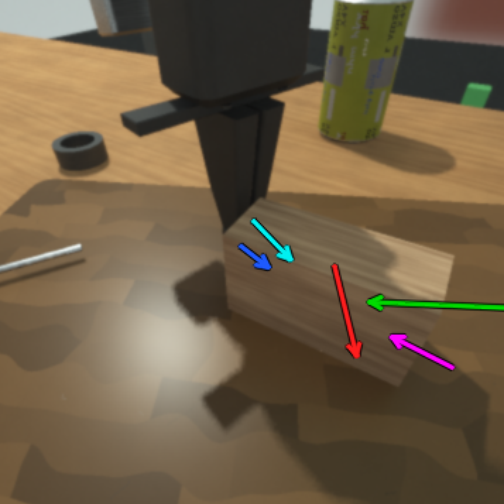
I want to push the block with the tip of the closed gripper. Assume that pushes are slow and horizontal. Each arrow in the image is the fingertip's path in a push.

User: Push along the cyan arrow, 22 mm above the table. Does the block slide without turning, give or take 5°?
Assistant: No
